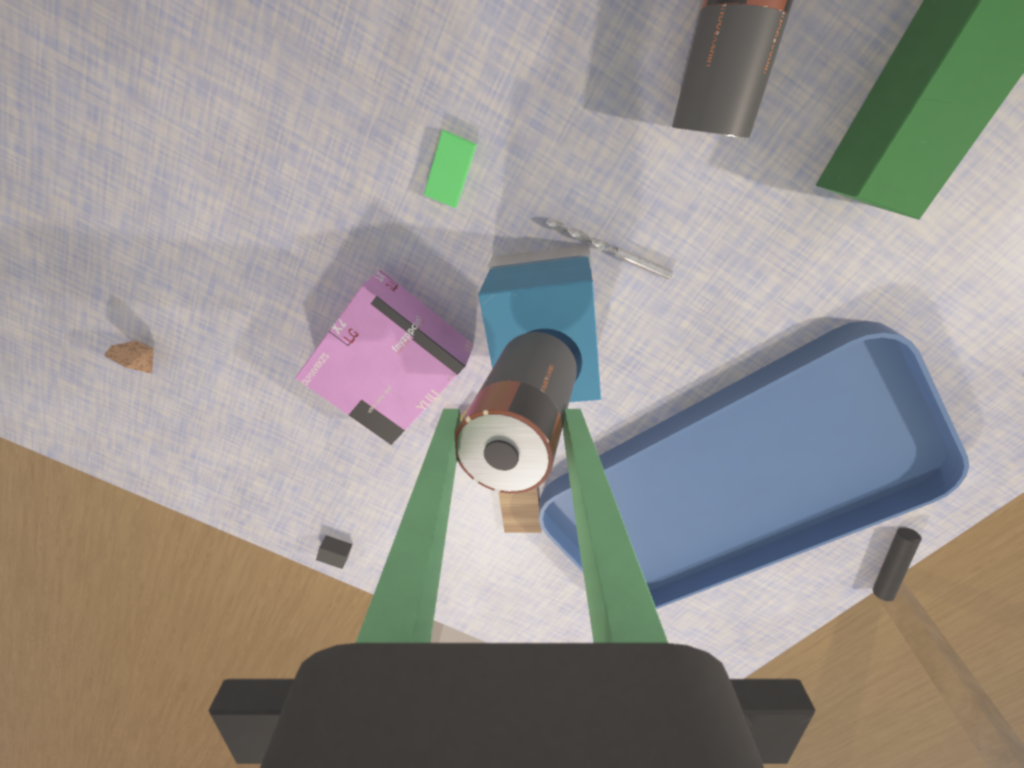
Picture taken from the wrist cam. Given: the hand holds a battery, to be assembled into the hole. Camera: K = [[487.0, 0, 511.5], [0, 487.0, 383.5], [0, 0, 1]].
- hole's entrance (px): [544, 363]
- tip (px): [537, 367]
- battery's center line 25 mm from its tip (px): [525, 397]
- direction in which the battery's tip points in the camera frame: [0.23, -0.48, 0.85]
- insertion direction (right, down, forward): [0.09, -0.48, 0.87]
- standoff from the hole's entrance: 17.5 mm
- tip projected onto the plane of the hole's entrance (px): [539, 350]
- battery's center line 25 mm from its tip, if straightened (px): [535, 397]
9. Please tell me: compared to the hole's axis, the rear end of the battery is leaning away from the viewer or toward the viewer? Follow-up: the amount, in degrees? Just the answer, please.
away, 1 degree
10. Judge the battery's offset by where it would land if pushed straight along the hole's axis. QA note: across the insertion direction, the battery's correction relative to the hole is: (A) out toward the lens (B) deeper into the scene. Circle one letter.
B
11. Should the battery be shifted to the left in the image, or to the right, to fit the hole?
It should be shifted to the right.
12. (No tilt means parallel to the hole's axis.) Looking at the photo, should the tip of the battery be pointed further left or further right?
It should be pointed further left.
